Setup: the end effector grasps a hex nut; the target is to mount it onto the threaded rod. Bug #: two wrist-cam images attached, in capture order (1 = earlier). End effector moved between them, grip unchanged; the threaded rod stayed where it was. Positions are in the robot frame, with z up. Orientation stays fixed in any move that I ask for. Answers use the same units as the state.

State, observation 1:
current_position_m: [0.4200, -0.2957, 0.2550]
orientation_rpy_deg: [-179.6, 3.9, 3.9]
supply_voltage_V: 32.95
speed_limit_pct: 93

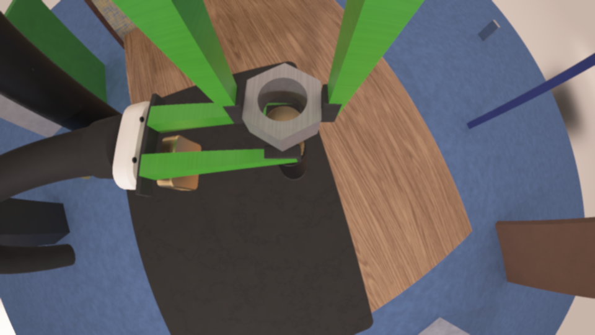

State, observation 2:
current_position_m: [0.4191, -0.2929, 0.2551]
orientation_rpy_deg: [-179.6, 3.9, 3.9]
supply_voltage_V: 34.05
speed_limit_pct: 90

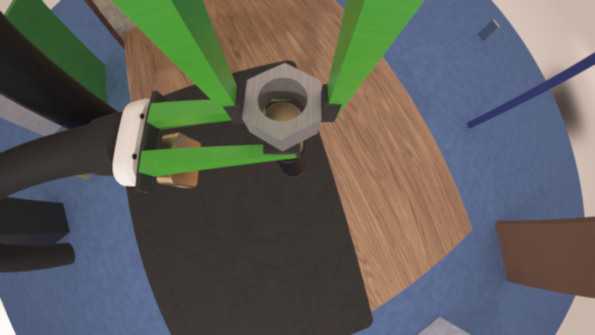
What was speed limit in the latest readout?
90%
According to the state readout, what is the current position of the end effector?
[0.4191, -0.2929, 0.2551]
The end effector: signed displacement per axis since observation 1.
[-0.0009, 0.0028, 0.0001]
